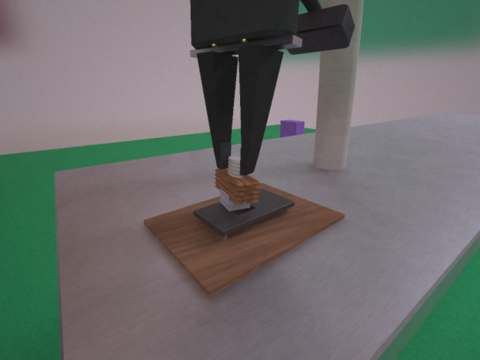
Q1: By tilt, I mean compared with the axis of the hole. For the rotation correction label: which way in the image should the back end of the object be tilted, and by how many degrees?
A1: Left, 3°
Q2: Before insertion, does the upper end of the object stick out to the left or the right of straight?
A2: right
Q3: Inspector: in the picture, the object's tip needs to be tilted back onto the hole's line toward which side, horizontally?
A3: Right
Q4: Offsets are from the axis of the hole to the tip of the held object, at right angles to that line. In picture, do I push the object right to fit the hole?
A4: Yes
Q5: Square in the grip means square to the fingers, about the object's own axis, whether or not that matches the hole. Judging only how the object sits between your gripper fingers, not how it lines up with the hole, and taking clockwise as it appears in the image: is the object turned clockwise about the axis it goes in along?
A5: Yes
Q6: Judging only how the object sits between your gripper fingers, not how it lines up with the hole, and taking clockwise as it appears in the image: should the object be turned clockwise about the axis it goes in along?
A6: No
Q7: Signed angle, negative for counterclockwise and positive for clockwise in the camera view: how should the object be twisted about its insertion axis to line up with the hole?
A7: -14°
